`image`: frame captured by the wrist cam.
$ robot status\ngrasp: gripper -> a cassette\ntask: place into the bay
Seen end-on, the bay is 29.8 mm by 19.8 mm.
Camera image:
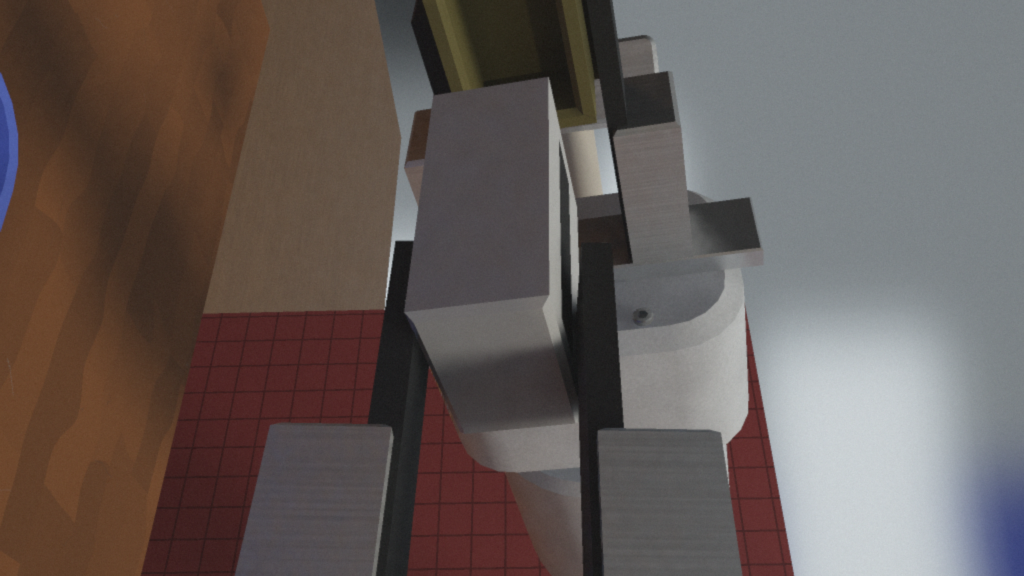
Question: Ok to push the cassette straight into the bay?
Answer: Yes. It's lined up and straight, so push it straight in.

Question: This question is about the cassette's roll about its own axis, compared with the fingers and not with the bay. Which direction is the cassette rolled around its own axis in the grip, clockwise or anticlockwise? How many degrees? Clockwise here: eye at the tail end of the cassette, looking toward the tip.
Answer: 11.5° anticlockwise

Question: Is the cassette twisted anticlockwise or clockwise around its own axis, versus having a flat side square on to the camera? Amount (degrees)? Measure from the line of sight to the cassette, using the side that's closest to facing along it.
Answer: 13.9° anticlockwise

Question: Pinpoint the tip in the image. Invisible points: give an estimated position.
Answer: [509, 150]

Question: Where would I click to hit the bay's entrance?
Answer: [512, 57]

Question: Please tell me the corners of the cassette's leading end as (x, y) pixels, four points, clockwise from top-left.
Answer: [441, 95], [543, 79], [569, 199], [480, 212]

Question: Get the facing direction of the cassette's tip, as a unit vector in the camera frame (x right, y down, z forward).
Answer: [0.02, -0.75, 0.66]

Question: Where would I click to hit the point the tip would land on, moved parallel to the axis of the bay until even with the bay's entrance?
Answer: [513, 58]

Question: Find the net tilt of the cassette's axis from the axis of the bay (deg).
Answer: 0.1
